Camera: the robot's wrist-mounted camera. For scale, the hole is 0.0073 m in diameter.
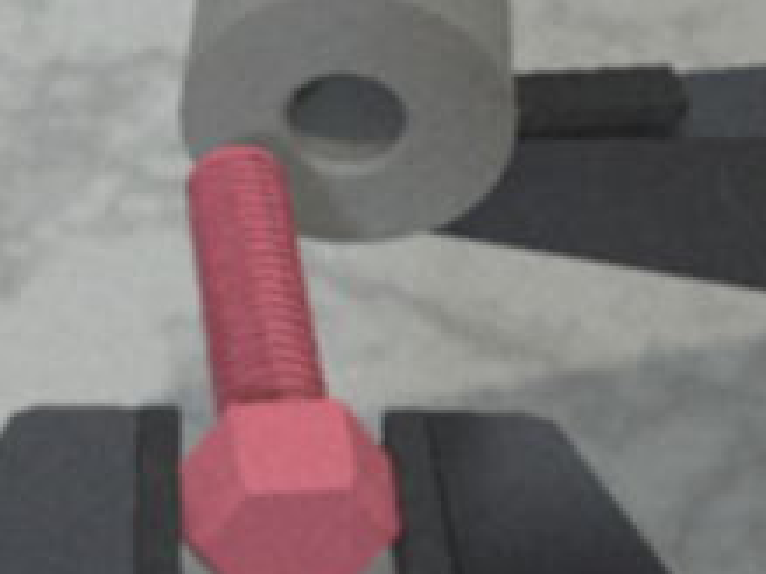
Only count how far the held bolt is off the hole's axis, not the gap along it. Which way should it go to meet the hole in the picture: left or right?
Right
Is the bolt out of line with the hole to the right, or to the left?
left
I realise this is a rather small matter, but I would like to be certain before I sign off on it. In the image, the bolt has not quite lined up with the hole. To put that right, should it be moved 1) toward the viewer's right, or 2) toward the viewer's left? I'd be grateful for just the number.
1
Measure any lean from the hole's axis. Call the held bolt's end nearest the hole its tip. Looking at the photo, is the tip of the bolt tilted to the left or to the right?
To the left.
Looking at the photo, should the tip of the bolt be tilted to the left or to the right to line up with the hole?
To the right.
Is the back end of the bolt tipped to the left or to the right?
right
